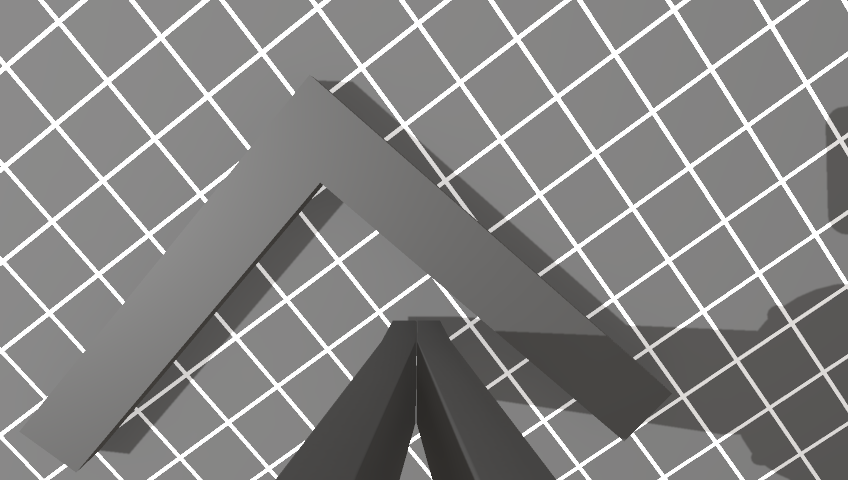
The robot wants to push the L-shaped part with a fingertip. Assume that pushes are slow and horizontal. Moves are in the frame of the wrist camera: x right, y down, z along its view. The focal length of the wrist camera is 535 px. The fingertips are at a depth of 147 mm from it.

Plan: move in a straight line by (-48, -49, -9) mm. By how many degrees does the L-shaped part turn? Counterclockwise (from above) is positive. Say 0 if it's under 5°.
0

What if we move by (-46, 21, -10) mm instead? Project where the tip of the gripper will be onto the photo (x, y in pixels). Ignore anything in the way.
(236, 450)
